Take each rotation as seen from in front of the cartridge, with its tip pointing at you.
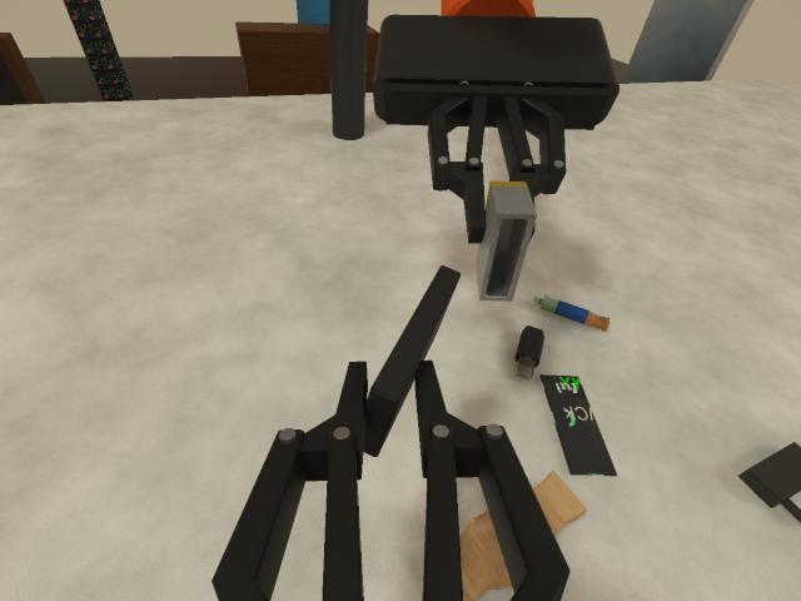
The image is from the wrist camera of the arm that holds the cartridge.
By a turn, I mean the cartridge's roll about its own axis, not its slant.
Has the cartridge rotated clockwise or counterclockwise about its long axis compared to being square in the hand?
Counterclockwise
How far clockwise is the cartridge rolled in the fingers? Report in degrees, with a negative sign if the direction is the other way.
-12
